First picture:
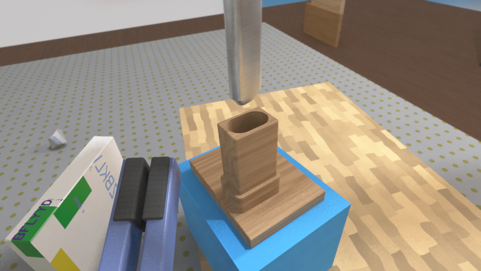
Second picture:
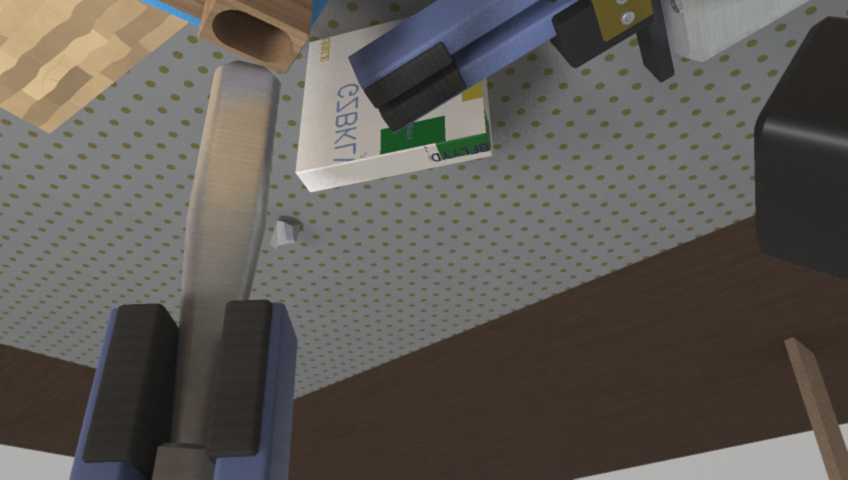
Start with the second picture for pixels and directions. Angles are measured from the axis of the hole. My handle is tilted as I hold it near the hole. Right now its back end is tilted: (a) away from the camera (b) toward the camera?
b
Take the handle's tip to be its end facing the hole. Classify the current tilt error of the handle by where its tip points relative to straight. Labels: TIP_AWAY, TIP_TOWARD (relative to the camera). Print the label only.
TIP_AWAY
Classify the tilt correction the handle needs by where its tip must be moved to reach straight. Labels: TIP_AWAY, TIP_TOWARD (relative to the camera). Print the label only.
TIP_TOWARD
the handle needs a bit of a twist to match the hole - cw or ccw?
cw
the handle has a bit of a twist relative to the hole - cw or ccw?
ccw
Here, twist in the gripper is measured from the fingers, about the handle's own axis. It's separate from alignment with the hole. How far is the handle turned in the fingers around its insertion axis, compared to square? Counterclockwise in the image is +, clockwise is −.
-20°
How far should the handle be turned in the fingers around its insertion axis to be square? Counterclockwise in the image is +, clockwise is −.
20°
